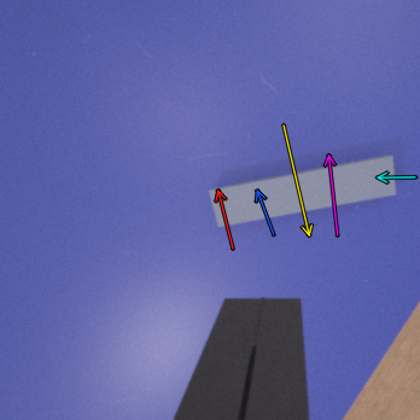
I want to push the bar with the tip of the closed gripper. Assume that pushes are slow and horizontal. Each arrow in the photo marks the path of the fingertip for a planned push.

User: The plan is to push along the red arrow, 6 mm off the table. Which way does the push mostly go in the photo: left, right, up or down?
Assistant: up

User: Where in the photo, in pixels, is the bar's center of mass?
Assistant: (302, 191)

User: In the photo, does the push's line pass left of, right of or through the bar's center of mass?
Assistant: Left of it

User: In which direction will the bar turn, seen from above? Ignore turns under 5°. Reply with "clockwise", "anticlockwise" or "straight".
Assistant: clockwise
